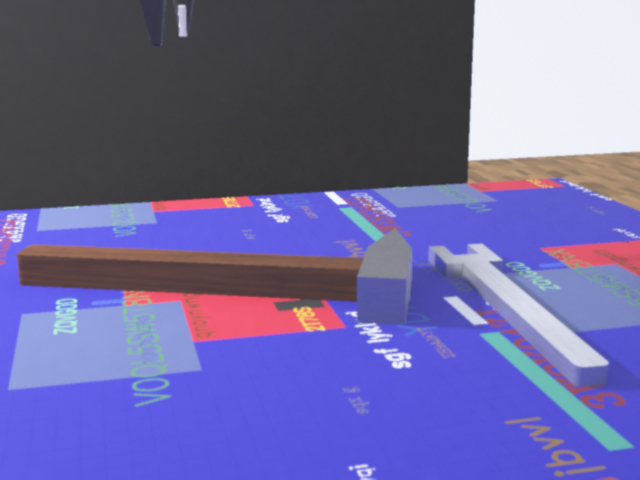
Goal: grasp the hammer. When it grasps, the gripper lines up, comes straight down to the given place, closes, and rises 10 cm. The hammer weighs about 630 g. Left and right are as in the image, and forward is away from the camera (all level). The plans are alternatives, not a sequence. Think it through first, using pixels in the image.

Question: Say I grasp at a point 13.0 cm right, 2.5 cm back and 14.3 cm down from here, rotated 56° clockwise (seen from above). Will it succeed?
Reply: Open fingertips: (326, 281) and (429, 261)
Their height above the table: 1.6 cm
Way in: clear.
The fingers overlap it by 1.3 cm from their tips.
They meet a corner or a slope.
That's too steep for friction to hold.
Answer: No.

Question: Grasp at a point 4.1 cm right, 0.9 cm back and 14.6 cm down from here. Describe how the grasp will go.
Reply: Open fingertips: (235, 287) and (249, 250)
Their height above the table: 1.3 cm
Way in: clear.
The fingers overlap it by 0.8 cm from their tips.
Width at the pads: 2.6 cm
Once gripped, the pads press on it about 10° from head-on.
Weight: about 630 g
Center of mass: (362, 276), 7.9 cm horizontally from the middle of where it's gripped
That's more twist than the pads can resist.
Answer: It swings in the fingers, since they grip too far from its center of mass.

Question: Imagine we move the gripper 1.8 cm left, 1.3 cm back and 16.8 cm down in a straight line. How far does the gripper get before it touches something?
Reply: Path of the gripper's tip: (171, 40) to (152, 302)
Height above the table: 15.9 cm to -0.9 cm
After 16.2 cm, a finger hits the table at (168, 271).
Answer: About 16.2 cm
